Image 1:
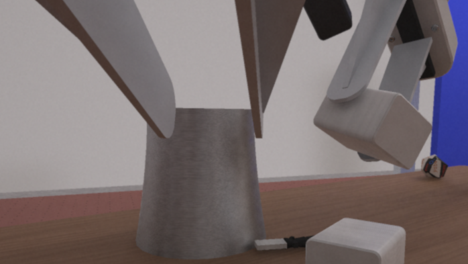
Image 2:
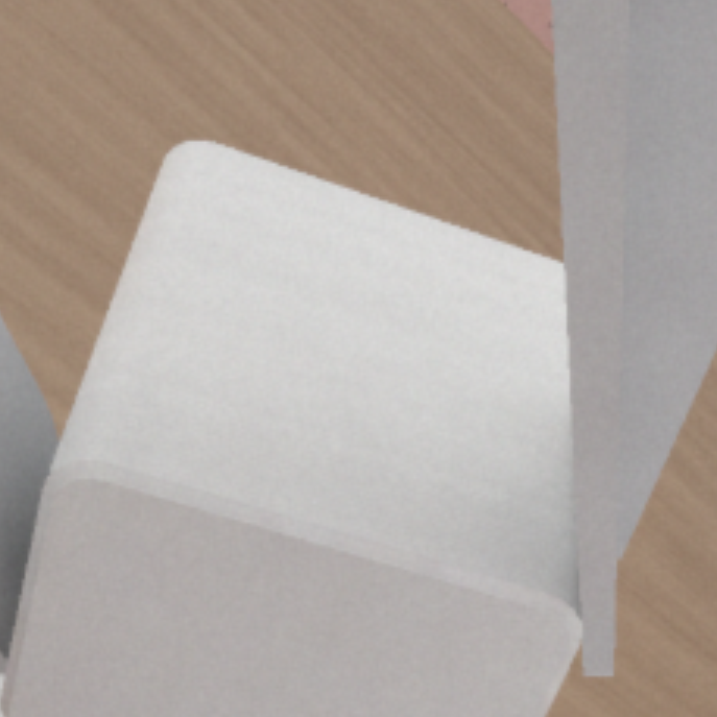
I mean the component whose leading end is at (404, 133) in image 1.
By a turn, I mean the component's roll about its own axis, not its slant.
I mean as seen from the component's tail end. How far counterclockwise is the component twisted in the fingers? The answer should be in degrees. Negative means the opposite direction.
-21

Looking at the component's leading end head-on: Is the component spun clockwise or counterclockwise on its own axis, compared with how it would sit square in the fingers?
counterclockwise

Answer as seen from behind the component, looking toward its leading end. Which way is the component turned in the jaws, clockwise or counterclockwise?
clockwise
